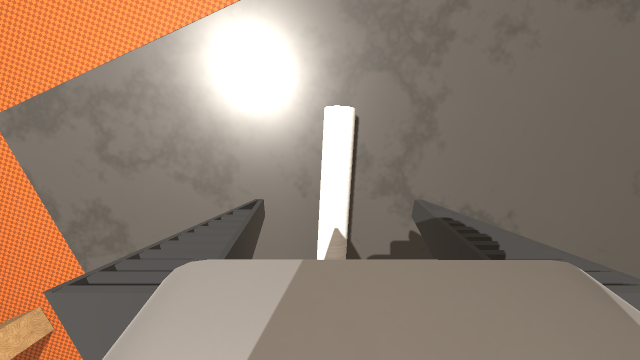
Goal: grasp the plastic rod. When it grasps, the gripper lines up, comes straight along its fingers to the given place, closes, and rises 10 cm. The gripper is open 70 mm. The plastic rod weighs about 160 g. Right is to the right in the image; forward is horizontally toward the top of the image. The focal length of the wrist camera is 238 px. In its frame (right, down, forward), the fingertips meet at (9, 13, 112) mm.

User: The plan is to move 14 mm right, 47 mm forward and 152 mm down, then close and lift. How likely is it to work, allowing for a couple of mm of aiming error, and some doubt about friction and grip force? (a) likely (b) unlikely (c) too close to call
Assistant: c
